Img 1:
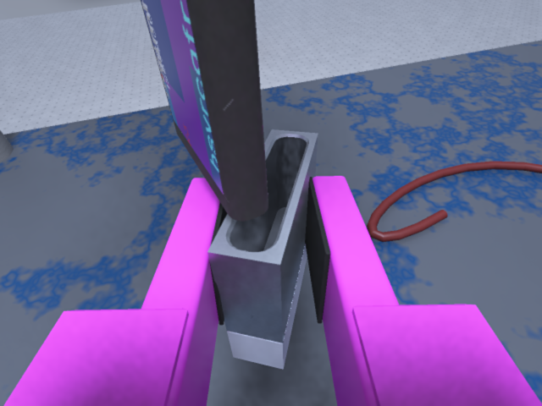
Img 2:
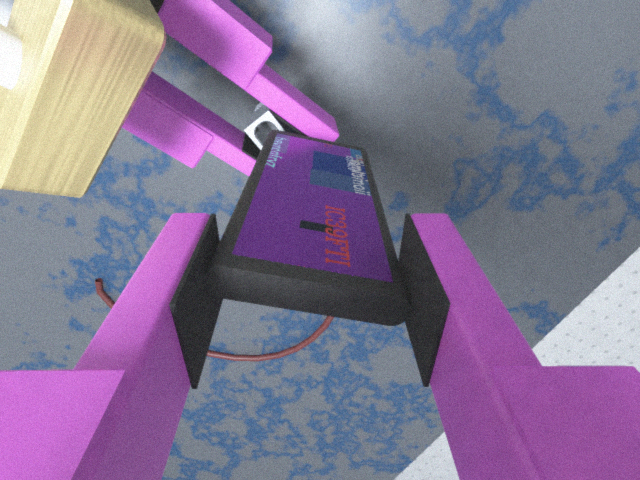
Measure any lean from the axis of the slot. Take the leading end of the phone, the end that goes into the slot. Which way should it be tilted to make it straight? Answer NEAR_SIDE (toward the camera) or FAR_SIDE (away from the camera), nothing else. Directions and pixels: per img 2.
NEAR_SIDE
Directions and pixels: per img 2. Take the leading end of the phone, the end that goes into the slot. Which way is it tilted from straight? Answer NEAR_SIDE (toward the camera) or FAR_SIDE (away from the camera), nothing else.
FAR_SIDE
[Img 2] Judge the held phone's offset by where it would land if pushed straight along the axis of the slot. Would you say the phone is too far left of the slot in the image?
No
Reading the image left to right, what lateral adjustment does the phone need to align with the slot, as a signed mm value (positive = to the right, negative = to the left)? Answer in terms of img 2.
-11.1 mm
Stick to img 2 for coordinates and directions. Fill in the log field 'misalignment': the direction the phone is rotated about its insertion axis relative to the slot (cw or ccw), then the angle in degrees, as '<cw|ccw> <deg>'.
ccw 42
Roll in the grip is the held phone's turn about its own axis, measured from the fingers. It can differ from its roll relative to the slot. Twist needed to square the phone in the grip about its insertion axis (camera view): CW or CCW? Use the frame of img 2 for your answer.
CCW
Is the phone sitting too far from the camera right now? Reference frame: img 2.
No
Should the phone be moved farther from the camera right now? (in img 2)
Yes
